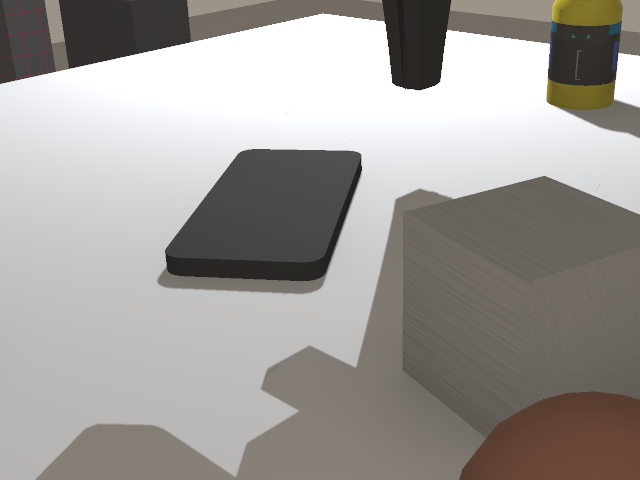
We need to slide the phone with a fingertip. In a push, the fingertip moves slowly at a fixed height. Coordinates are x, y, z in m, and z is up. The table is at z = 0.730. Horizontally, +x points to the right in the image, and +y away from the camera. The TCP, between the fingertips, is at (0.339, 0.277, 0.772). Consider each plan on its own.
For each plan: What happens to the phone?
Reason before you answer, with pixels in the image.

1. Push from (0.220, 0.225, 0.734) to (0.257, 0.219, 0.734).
Center of mass: (275, 204)
Path: (171, 202) to (250, 204)
Looking along the push, its line passes 0.001 m right of the center of mass.
That leaves almost no lever to turn it.
Answer: It slides along with almost no turn.

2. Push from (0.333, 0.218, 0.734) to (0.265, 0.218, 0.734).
Center of mass: (275, 204)
Path: (416, 199) to (267, 205)
The line of the push goes through the center of mass.
That leaves almost no lever to turn it.
Answer: It slides along with almost no turn.
